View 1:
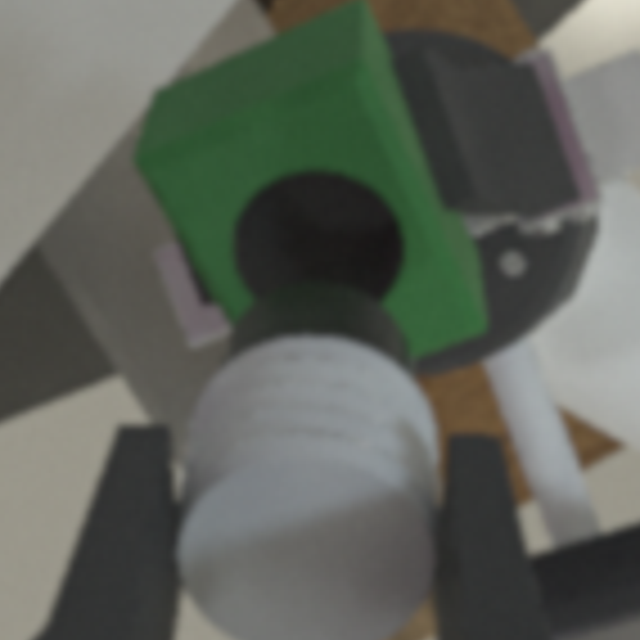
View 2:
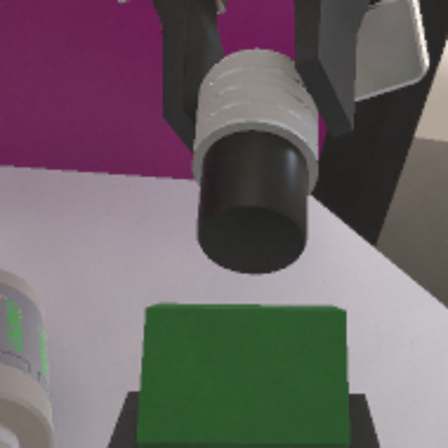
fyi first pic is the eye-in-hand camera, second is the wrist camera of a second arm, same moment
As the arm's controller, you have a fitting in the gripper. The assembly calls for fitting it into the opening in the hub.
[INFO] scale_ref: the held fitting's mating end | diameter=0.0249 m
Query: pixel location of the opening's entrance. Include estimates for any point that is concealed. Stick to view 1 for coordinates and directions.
x=318, y=250
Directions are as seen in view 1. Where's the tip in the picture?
x=318, y=363
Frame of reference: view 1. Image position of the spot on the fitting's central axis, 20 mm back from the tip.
x=313, y=444
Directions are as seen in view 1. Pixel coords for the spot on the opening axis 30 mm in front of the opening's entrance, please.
x=311, y=360
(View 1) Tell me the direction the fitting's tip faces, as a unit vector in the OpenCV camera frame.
[-0.01, -0.57, 0.82]
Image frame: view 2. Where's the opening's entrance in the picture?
x=251, y=357
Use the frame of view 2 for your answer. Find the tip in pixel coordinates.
x=251, y=242
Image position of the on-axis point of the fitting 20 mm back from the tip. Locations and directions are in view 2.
x=255, y=172
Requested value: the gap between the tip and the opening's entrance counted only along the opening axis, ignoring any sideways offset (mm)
27
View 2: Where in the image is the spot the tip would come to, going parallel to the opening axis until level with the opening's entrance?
x=249, y=353
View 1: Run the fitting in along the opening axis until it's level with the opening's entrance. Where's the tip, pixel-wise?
x=323, y=263
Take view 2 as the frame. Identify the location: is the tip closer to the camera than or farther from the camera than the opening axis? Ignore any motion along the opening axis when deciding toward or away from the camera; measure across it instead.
closer
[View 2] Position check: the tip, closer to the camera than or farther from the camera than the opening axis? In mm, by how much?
2 mm closer
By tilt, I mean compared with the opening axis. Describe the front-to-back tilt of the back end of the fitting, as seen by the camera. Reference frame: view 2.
Leaning away from the camera
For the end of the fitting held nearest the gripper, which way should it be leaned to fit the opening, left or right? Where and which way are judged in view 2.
left
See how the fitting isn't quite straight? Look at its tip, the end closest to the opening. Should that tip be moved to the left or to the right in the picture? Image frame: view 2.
Right
